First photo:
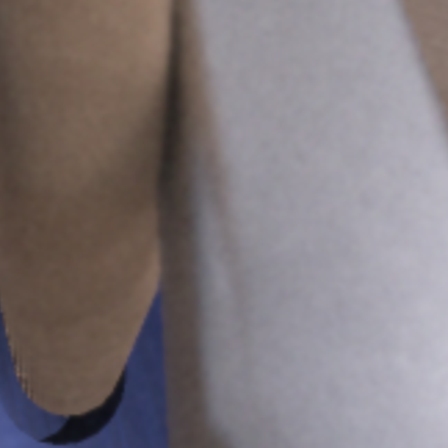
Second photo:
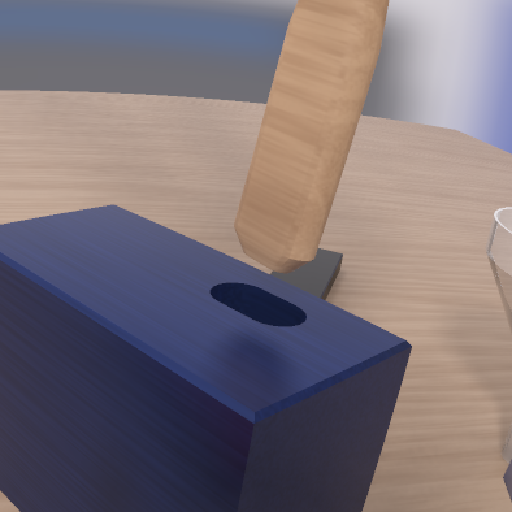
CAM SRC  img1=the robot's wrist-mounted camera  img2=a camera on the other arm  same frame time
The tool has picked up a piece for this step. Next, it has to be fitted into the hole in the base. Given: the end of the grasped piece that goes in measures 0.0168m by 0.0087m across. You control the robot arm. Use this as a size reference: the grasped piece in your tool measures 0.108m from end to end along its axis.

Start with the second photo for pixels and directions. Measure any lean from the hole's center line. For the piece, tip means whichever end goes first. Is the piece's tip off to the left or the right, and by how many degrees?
The left, 7°
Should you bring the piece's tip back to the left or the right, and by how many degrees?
The right, 7°
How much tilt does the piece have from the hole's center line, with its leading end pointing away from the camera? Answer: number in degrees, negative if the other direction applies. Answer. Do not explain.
0
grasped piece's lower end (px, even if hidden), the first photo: [54, 313]
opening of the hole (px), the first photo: [49, 324]
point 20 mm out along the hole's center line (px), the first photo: [76, 303]
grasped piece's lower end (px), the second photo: [267, 260]
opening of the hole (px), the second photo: [257, 303]
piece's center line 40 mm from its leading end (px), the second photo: [332, 42]
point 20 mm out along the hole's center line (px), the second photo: [274, 198]
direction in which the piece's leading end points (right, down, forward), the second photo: [-0.22, 0.83, 0.51]
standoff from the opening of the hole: 8.5 mm
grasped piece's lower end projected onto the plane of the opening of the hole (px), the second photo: [260, 303]
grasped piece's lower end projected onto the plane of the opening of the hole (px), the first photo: [44, 321]
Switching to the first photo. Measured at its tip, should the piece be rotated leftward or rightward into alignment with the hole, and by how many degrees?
Leftward, 6°
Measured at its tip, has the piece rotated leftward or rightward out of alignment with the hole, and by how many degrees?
Rightward, 6°
